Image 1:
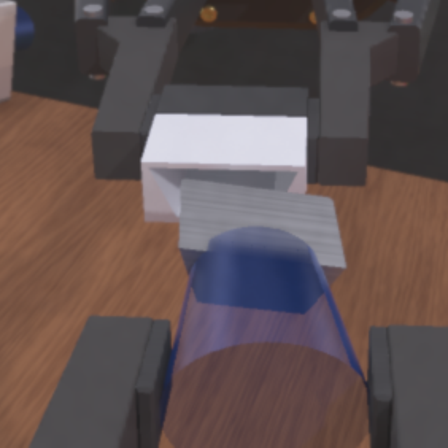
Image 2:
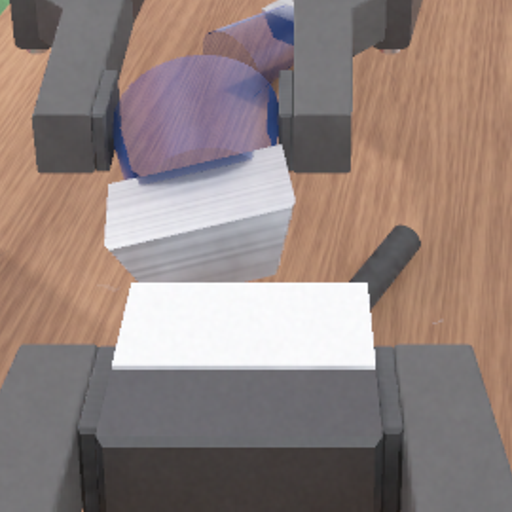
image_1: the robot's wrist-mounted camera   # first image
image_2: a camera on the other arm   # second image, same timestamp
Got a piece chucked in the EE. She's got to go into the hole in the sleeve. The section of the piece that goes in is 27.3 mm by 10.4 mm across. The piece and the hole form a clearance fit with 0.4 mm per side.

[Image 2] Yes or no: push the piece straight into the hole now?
No. Tilt the piece's rear end 6 deg right, pivoting on its tip. Turn it 11 deg counterclockwise, as seen from its rear end. Move the piece 7 mm right and 3 mm to the far side. Then guide it straight in.
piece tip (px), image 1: x=251, y=210
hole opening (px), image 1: x=223, y=194
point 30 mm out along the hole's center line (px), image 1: x=206, y=296
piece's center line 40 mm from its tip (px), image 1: x=264, y=372
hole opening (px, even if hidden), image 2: x=250, y=327
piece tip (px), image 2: x=208, y=258
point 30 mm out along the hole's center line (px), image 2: x=257, y=218
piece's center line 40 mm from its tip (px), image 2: x=197, y=141
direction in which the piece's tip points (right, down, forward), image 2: [0.11, 0.32, -0.94]
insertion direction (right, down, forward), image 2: [0.00, 0.33, -0.94]
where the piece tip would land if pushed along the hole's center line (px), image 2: x=203, y=301
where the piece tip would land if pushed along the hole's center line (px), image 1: x=255, y=177
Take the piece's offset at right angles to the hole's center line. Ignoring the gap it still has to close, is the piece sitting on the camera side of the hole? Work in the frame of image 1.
Yes
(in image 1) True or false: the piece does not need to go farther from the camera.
False
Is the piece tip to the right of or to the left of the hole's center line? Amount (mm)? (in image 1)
right, 6 mm
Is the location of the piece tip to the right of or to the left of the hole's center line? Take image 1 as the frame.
right
